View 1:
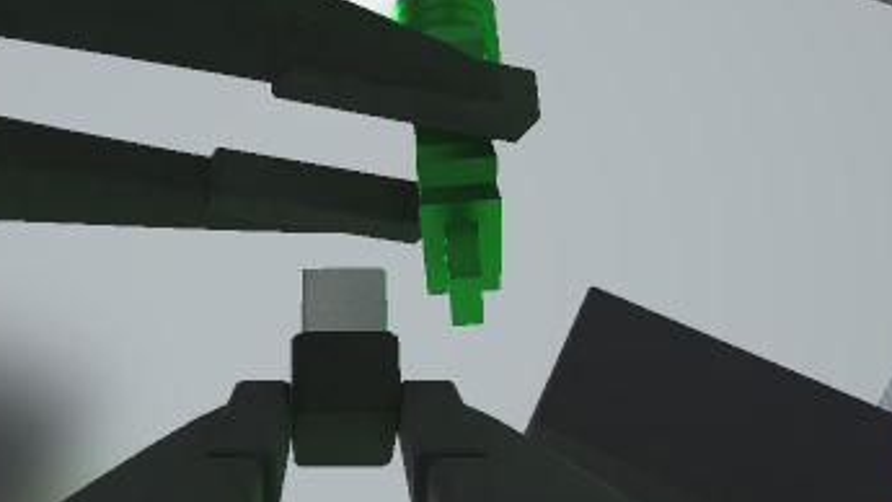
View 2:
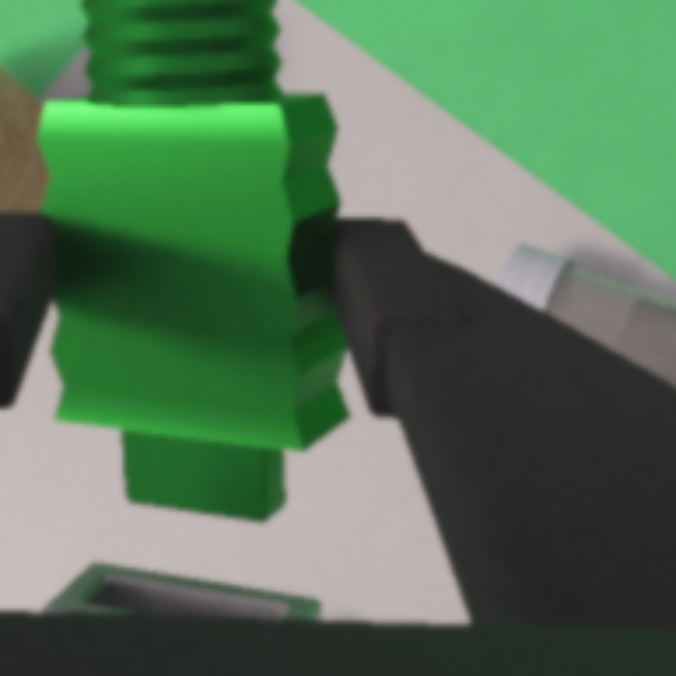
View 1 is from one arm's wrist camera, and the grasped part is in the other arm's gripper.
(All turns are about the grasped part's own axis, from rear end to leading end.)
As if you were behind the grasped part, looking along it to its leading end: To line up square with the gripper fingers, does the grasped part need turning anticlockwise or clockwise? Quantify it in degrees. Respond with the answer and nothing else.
28° anticlockwise
